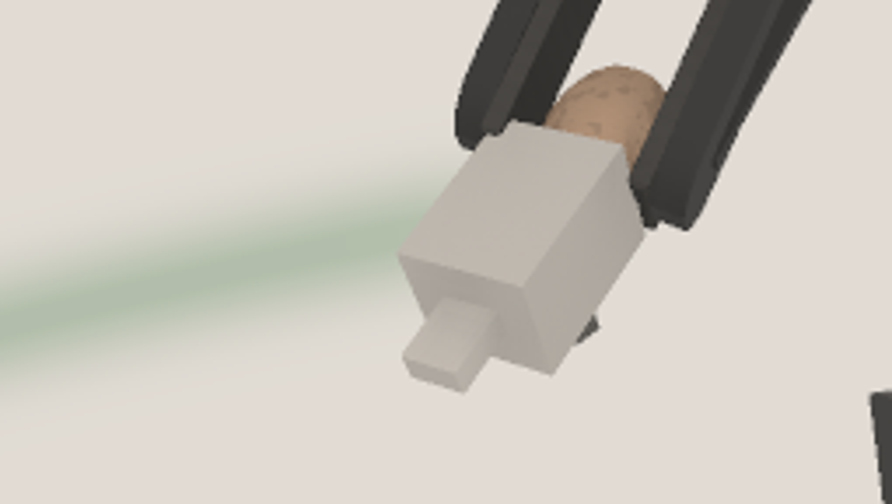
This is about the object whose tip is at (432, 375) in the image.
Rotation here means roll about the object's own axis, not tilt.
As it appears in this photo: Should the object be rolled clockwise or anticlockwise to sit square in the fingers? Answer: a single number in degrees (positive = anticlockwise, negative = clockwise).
-16

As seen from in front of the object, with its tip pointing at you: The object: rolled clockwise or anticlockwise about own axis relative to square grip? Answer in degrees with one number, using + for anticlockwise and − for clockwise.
16
